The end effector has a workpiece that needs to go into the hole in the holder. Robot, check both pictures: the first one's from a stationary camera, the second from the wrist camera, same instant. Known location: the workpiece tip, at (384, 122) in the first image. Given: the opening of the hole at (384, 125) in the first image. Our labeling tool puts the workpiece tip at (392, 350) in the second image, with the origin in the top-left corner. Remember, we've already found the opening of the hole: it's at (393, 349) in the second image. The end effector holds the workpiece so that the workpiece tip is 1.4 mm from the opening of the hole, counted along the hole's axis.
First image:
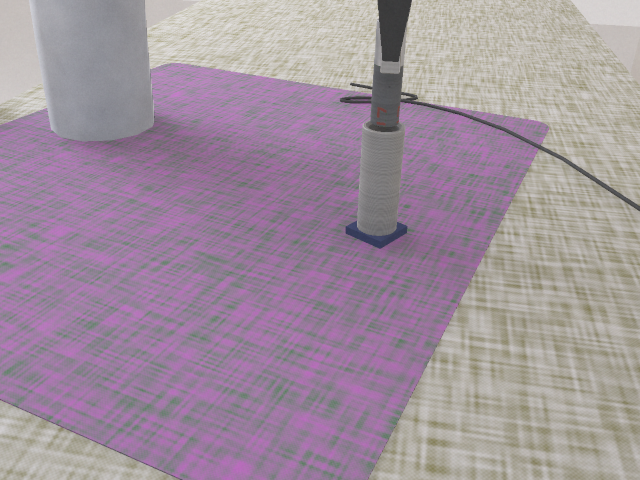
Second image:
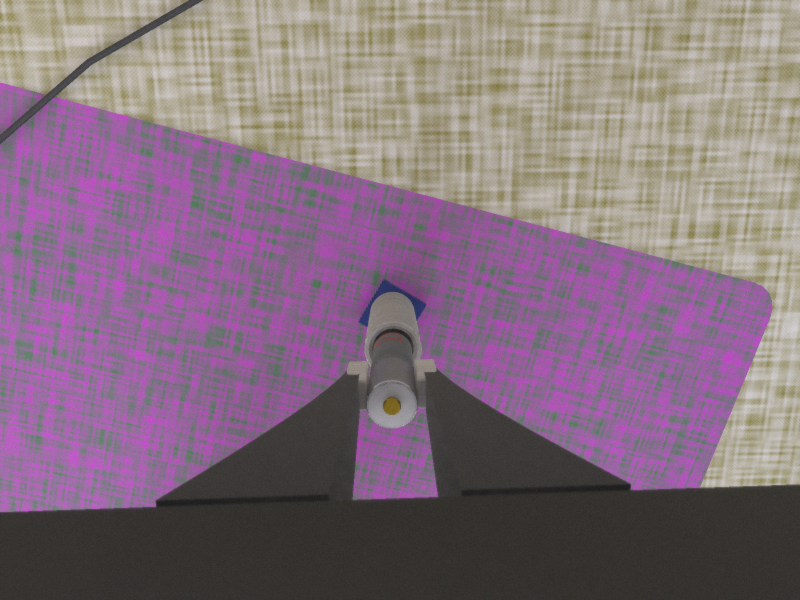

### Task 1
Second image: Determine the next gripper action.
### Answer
It's lined up and straight, so guide it straight in.
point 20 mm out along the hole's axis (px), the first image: (386, 86)
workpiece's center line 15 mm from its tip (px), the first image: (386, 93)
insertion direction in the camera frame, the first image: [-0.02, 0.87, 0.50]
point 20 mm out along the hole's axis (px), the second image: (393, 367)
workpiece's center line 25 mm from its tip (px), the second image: (392, 373)
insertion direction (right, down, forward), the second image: [-0.02, -0.20, 0.98]
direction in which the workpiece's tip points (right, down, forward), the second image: [-0.01, -0.20, 0.98]
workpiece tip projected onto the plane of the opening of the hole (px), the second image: (392, 349)
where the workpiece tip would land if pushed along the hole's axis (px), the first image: (384, 125)
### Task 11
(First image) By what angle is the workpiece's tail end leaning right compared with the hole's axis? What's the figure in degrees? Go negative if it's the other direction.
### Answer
+0.2
